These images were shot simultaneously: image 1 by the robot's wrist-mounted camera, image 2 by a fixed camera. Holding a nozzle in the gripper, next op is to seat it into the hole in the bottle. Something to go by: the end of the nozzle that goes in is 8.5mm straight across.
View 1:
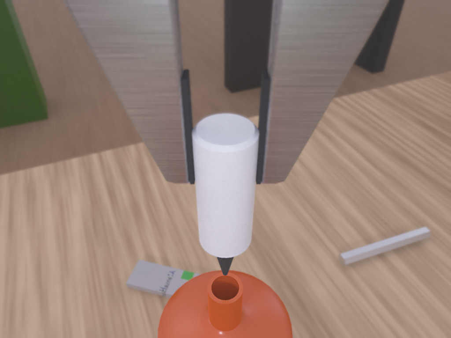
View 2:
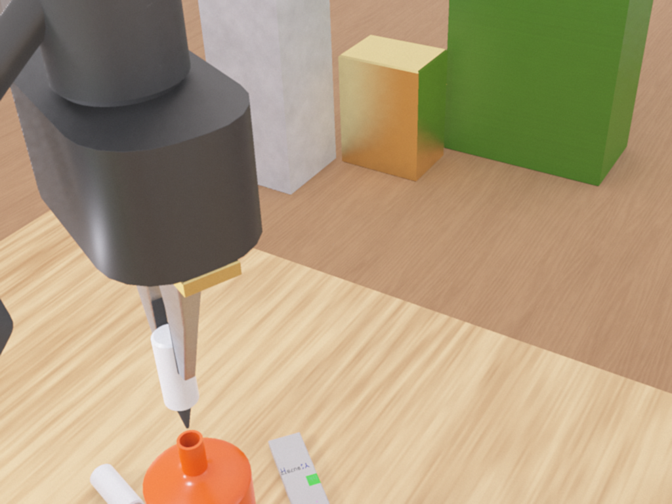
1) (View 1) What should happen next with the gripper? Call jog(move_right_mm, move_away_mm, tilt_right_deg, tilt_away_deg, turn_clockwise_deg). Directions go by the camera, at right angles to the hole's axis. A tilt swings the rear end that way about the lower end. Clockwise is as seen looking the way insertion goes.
jog(0.0, -0.1, 0, 0, 0)
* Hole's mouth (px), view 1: [225, 287]
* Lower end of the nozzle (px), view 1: [225, 273]
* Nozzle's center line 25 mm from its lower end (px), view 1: [225, 220]
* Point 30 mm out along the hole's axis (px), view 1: [225, 227]
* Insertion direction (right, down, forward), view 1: [0.00, 0.77, 0.63]
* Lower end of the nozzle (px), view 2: [187, 427]
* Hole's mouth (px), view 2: [189, 439]
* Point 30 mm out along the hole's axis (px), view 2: [180, 391]
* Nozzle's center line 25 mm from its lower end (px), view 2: [179, 386]
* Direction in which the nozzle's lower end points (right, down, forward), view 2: [0.04, 0.82, 0.58]
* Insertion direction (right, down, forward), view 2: [0.04, 0.82, 0.58]
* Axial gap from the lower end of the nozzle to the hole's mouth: 7.9 mm
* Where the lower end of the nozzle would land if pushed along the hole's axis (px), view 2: [189, 439]
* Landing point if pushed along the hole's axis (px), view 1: [225, 287]
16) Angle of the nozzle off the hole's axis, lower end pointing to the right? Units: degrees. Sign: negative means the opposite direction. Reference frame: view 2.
0
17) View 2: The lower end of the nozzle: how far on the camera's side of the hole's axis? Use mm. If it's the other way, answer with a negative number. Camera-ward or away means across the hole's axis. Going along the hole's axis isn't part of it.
-0.1
